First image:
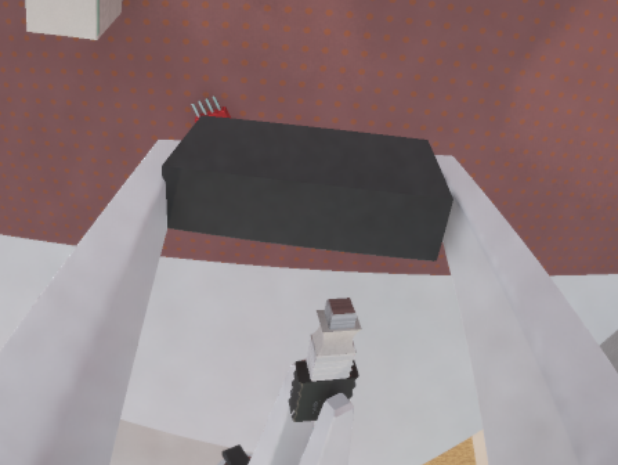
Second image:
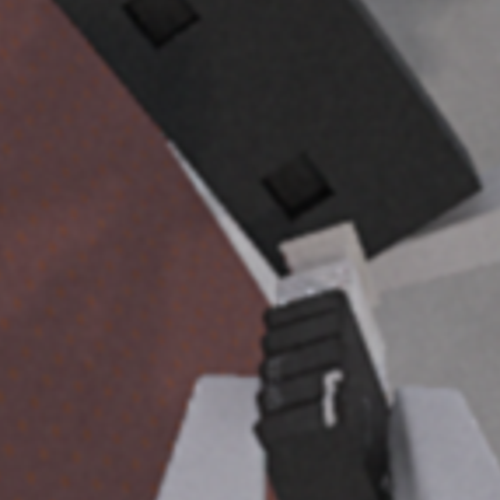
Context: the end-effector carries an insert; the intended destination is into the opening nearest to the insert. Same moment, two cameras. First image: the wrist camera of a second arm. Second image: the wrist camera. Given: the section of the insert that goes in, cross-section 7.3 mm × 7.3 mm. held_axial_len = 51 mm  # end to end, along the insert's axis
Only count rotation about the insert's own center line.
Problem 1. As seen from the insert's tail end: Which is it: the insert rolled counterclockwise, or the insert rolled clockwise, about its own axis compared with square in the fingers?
Counterclockwise
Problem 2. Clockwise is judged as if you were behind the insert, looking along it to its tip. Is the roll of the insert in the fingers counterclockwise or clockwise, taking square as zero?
Counterclockwise
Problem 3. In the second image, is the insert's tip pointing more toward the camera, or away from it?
Away
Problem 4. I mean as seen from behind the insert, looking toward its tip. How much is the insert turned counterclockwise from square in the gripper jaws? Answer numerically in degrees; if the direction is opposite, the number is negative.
24
